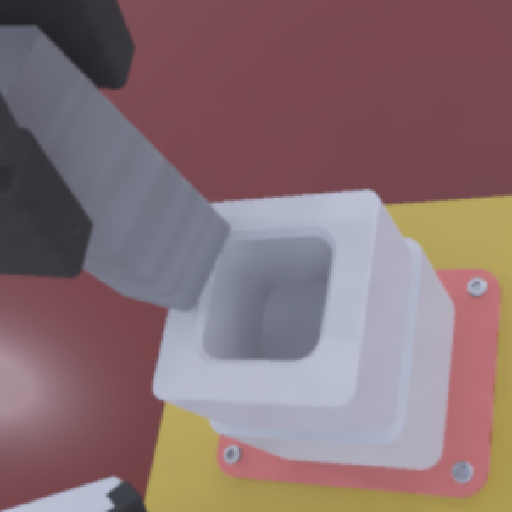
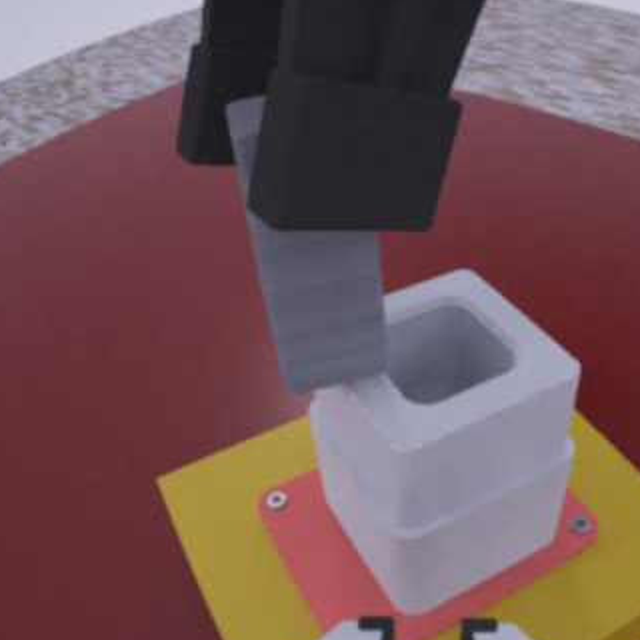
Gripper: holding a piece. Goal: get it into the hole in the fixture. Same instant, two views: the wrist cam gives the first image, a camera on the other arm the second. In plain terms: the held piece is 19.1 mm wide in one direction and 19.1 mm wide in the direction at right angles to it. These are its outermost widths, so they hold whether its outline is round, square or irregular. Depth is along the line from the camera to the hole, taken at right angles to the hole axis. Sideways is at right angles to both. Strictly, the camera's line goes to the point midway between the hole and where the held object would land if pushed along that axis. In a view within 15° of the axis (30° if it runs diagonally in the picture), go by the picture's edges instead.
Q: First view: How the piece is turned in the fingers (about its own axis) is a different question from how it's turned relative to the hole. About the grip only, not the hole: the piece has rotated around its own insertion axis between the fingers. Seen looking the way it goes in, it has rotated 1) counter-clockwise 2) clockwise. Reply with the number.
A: 2
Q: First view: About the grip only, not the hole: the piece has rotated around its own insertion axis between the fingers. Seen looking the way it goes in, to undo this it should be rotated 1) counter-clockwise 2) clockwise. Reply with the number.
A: 1
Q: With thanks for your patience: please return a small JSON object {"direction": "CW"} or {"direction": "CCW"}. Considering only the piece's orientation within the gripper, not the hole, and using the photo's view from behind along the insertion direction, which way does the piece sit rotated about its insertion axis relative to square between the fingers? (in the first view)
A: {"direction": "CW"}
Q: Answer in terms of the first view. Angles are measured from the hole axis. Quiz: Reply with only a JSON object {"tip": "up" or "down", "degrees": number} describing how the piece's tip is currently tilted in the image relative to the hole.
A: {"tip": "down", "degrees": 2}
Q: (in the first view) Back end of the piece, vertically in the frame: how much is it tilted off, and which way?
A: 2°, up
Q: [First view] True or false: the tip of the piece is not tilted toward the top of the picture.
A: True
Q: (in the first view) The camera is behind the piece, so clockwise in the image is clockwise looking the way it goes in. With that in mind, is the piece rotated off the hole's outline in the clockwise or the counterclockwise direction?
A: It's rotated off in the clockwise direction.
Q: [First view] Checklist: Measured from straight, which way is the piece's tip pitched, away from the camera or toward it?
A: The tip is pitched 2° toward the camera.
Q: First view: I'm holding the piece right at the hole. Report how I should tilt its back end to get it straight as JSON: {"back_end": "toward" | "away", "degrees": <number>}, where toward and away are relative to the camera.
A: {"back_end": "toward", "degrees": 2}
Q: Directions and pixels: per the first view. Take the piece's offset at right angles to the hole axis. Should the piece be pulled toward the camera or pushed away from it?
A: pulled
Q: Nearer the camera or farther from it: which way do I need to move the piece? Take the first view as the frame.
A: Nearer the camera.
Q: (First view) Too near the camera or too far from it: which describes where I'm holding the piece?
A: Too far from it.
